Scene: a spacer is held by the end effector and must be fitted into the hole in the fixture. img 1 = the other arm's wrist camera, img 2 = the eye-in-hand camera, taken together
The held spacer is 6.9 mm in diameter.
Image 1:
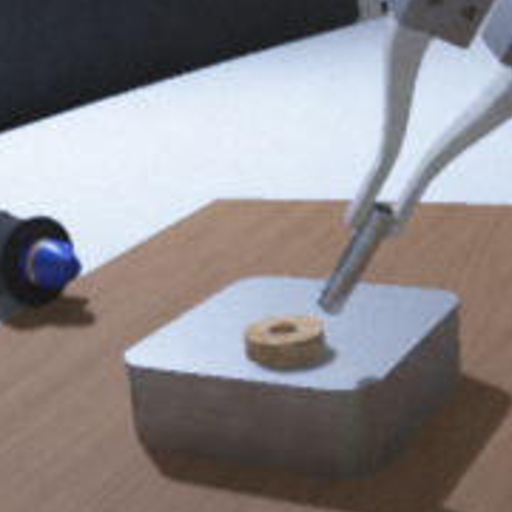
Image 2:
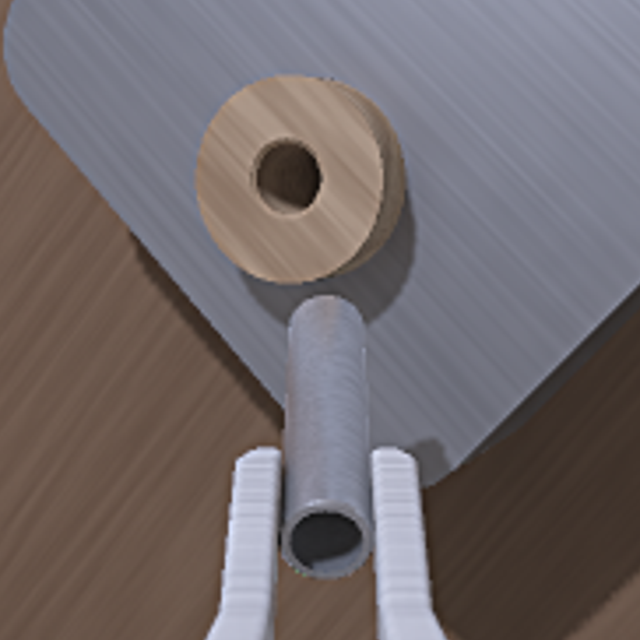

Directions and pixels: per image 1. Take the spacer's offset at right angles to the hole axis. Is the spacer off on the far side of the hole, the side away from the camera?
No
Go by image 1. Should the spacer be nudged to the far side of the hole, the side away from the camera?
Yes
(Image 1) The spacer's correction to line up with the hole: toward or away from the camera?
Away
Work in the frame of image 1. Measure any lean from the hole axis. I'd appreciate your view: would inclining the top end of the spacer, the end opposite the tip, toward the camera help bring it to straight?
No
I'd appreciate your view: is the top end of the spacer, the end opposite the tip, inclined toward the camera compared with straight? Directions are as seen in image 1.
Yes
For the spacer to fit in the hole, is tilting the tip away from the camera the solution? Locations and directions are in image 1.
No
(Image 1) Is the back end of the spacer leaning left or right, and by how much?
Right, 28°
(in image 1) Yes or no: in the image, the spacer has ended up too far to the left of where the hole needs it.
No
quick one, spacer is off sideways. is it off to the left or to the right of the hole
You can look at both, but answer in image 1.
to the right
